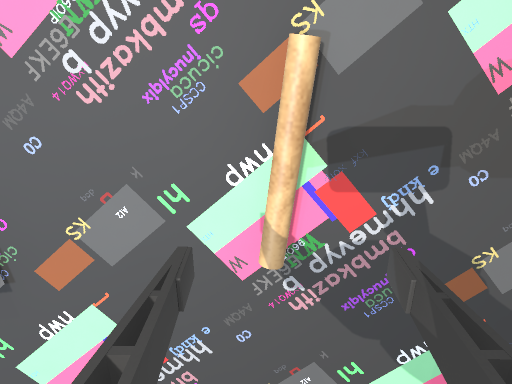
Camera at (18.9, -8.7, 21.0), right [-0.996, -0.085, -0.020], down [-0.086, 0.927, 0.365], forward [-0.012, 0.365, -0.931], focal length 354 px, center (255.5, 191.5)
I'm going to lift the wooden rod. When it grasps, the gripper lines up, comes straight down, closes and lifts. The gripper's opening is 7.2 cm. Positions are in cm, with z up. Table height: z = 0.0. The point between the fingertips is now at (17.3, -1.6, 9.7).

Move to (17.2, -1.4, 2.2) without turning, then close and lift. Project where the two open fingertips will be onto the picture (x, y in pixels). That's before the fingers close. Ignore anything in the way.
(218, 193) and (345, 193)

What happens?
The fingers miss it, and close on air.

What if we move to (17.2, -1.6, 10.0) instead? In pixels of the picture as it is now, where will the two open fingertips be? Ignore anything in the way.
(194, 266) and (392, 267)

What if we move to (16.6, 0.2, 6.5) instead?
(219, 259) and (371, 260)
